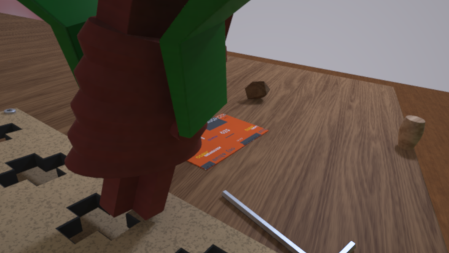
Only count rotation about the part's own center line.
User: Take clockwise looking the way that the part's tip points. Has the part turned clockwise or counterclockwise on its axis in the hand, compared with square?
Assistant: clockwise

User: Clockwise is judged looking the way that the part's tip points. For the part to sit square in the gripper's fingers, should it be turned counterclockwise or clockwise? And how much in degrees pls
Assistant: counterclockwise, 8°
